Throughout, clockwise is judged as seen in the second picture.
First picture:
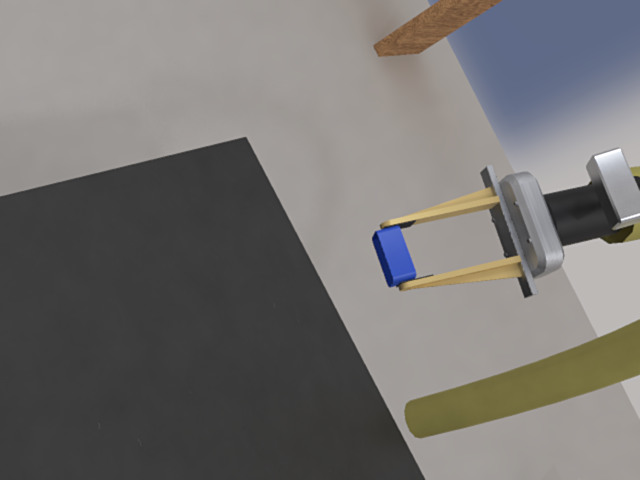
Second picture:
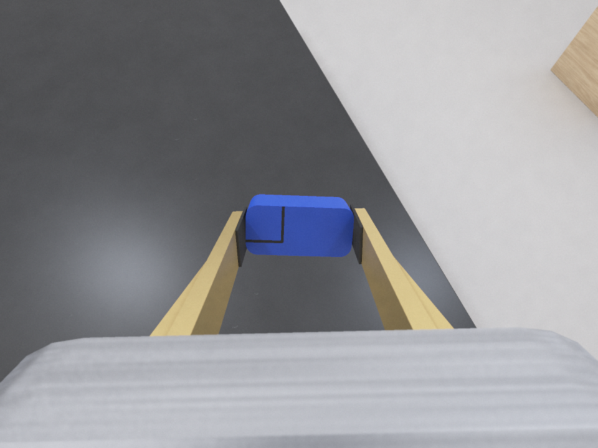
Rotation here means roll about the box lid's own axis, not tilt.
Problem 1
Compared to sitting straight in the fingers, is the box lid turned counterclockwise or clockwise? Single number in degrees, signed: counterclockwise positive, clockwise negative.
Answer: -4
